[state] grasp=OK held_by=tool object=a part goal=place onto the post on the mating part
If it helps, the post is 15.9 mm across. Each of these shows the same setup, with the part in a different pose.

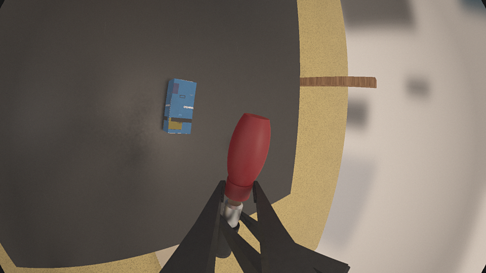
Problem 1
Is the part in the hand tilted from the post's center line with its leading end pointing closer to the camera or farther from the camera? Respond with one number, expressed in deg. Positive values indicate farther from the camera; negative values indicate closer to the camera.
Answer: 0
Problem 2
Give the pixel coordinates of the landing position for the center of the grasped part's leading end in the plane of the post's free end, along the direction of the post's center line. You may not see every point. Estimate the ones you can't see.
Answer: (234, 202)
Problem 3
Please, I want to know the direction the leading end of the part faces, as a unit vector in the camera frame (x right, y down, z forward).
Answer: [-0.23, 0.94, 0.24]

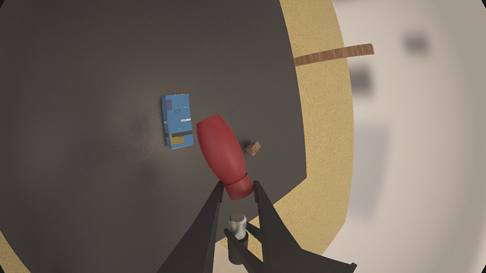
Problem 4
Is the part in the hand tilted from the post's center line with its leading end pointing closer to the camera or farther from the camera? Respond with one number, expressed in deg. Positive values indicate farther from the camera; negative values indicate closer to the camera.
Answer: -14
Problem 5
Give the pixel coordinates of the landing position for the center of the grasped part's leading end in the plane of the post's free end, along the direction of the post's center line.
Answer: (241, 216)
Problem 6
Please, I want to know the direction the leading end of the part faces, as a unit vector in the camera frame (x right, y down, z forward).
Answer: [0.41, 0.91, 0.08]

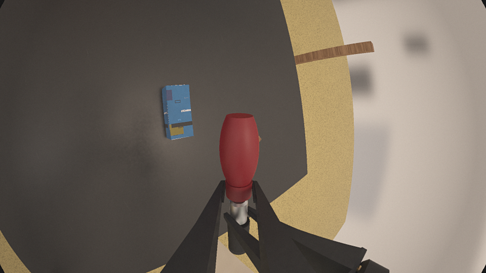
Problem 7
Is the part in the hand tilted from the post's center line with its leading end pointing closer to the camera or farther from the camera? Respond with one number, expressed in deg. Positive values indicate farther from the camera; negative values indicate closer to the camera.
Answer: 0
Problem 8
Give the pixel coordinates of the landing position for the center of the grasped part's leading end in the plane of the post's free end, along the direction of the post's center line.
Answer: (238, 199)
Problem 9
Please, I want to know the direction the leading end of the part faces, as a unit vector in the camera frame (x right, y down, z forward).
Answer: [-0.02, 0.95, 0.31]

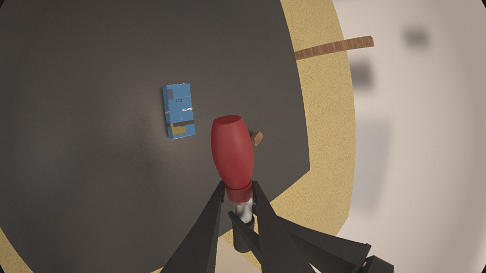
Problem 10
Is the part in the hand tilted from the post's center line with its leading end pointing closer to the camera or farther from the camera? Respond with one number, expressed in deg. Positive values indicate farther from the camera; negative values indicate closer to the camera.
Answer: 5
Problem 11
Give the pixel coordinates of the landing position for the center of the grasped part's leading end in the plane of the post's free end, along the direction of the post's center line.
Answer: (240, 197)
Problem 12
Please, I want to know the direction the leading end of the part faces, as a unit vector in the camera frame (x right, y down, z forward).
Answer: [0.12, 0.90, 0.41]
